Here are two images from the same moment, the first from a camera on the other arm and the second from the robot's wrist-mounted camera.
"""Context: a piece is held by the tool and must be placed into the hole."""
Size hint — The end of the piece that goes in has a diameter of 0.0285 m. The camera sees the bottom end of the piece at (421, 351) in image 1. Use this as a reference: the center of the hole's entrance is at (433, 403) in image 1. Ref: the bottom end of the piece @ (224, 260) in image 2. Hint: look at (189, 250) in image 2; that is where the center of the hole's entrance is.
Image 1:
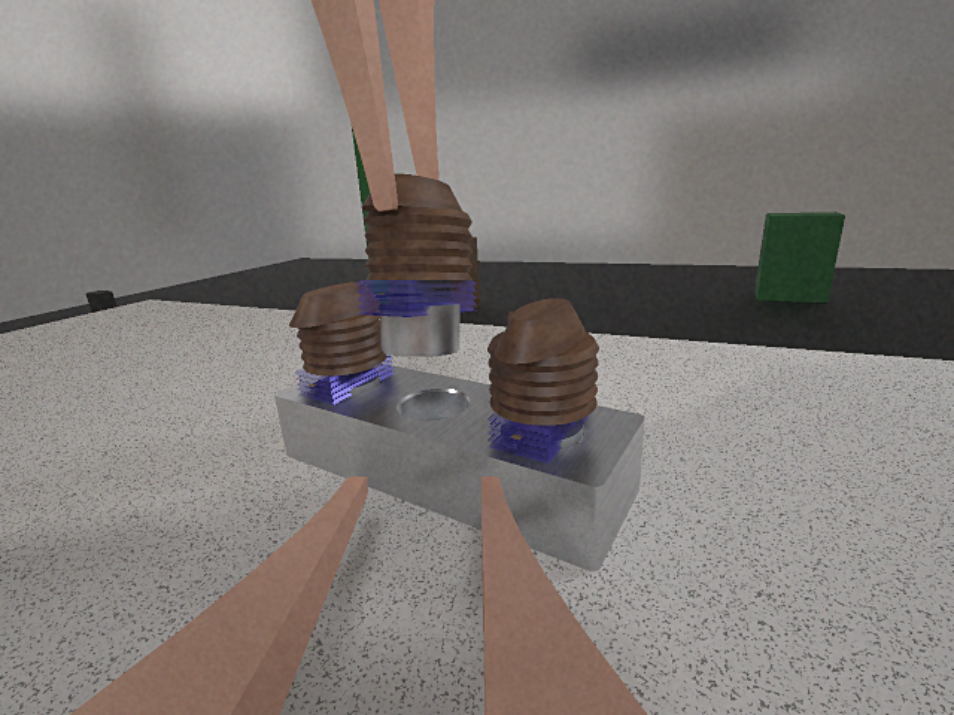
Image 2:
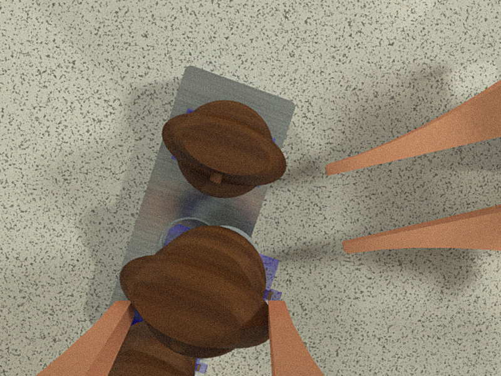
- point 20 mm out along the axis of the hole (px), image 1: (429, 358)
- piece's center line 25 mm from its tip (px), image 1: (419, 281)
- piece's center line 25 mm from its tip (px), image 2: (212, 278)
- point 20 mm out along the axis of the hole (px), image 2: (186, 261)
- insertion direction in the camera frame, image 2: [-0.08, -0.11, 0.99]
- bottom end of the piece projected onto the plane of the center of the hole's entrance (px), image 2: (223, 243)
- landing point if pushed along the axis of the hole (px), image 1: (427, 421)

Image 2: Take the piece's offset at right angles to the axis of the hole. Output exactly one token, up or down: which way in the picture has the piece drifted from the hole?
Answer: up

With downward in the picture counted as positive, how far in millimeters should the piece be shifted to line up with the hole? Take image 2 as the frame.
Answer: +3 mm

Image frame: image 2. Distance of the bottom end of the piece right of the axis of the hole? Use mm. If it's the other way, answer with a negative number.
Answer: 16

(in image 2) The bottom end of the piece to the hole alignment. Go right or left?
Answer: left

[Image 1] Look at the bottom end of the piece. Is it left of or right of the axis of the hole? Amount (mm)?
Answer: 3 mm left
